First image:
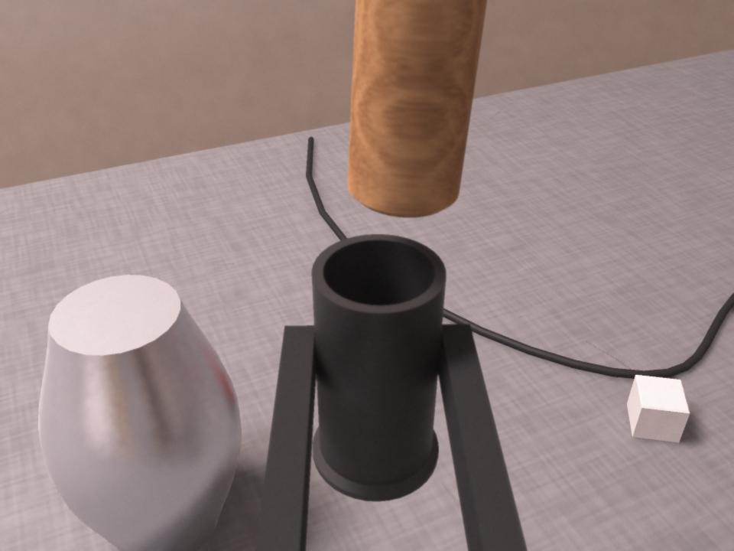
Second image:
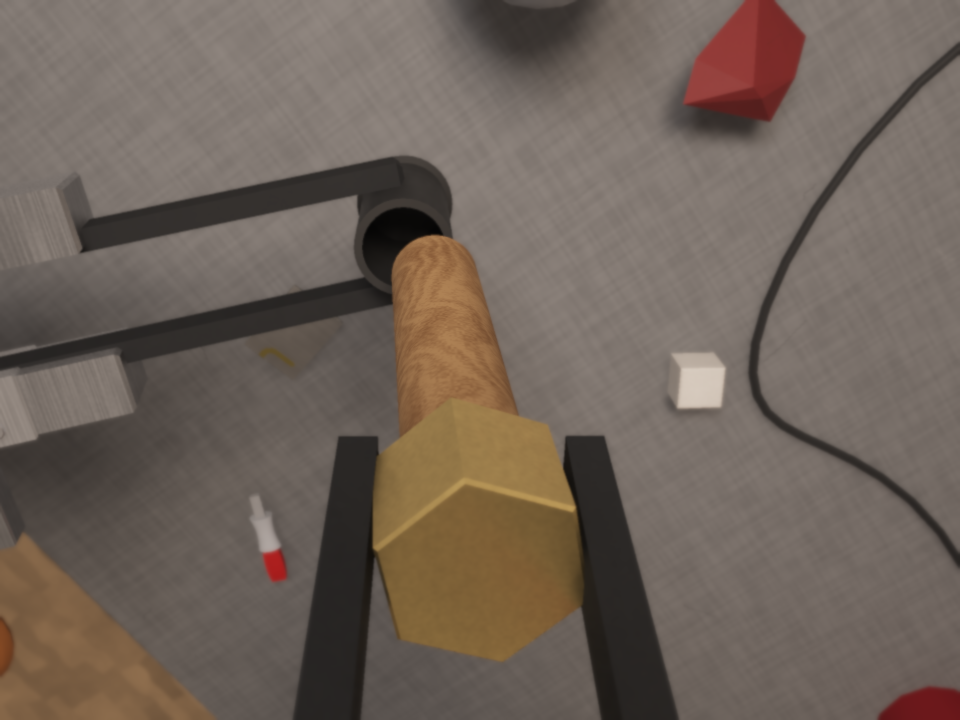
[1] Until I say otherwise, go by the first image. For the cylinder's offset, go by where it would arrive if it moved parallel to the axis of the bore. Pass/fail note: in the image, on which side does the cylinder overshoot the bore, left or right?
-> Right
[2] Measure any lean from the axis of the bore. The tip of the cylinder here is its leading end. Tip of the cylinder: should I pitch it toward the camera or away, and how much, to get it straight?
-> Away, 2°
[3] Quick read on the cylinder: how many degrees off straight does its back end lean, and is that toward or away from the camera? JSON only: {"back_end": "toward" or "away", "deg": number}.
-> {"back_end": "away", "deg": 2}
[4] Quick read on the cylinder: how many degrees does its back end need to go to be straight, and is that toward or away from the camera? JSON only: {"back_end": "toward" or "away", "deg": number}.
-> {"back_end": "toward", "deg": 2}
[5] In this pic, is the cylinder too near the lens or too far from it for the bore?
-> Too far
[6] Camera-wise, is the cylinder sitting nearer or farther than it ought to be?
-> farther
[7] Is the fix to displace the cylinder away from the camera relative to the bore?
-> No
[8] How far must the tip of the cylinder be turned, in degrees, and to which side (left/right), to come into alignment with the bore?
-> 3 degrees, right
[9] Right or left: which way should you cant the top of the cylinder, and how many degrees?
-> Left, 3 degrees
